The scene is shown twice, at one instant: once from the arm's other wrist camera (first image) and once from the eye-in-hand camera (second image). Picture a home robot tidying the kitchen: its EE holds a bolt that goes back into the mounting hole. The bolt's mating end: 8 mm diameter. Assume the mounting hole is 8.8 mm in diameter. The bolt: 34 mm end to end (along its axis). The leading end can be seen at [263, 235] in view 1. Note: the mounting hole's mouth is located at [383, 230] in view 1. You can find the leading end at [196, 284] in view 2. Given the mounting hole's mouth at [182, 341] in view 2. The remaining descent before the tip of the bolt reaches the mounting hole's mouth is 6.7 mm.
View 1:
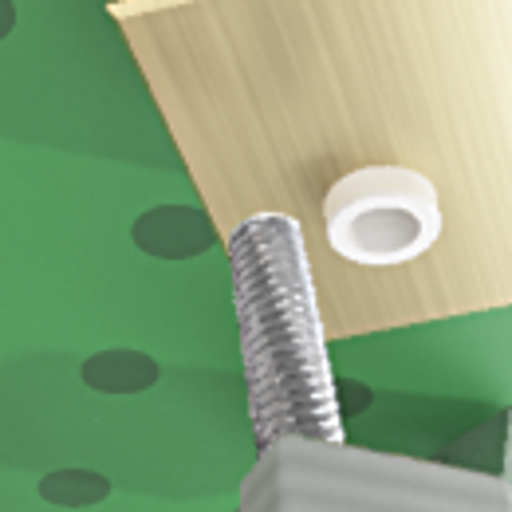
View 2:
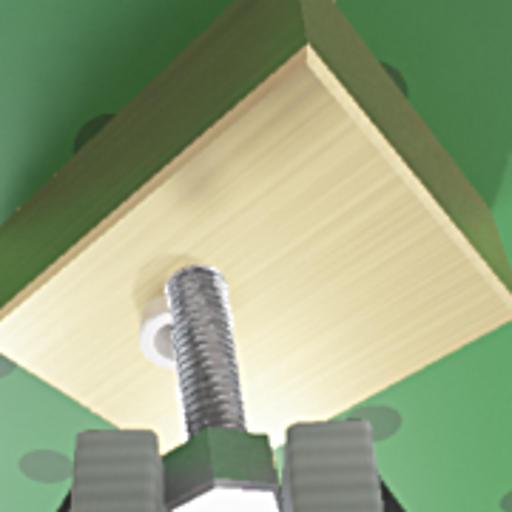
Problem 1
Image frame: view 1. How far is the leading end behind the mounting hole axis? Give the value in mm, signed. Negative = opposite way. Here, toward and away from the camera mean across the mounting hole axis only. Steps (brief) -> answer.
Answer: View 1: leading end at [263, 235], mounting hole at [383, 230]
View 2: leading end at [196, 284], mounting hole at [182, 341]
Let g be the gap along the axis, d the offset away from view 1's camera, and s the offset to the right in view 1
s ≈ -13.3 mm
In view 1 it looks -0.9 mm out along the axis: 0.82 g + 0.57 d + 0.03 s = -0.9
In view 2 it looks 1.9 mm across the axis (right is positive): -0.85 d + 0.53 s = 1.9
Solving: g = 6.7 mm, d = -10.5 mm
So: -10.5
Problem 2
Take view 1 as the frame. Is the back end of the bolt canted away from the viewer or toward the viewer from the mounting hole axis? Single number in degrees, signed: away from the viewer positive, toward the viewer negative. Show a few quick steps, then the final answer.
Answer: If it were straight, the bolt would be seen about 55° from end-on
It's seen about 53° from end-on
Its back end leans 55 - 53 = 2° toward the viewer, so its leading end points away from the viewer
So: -2
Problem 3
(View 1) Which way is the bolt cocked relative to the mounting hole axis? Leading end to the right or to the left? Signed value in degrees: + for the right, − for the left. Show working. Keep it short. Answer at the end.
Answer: Leading end at [263, 235]
20 mm back along its center line: [296, 427]
If it were straight, that would be at [270, 434]
The difference has a component of 26.2 px to the right
At about 10.97 px/mm, that's 26.2 / 10.97 = 2.4 mm
Its back end leans asin(2.4 / 20) = 7° that way, so its leading end points to the left
So: -7
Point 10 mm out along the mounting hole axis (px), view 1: [395, 314]
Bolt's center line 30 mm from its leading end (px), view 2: [222, 482]
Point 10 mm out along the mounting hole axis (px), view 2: [182, 391]
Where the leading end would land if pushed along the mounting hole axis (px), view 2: [195, 250]
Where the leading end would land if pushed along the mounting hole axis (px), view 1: [261, 180]
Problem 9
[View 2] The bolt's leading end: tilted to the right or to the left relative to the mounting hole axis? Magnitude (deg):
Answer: Left, 5°
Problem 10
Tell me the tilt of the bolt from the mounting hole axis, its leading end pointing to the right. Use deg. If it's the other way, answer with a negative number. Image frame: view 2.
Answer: -5
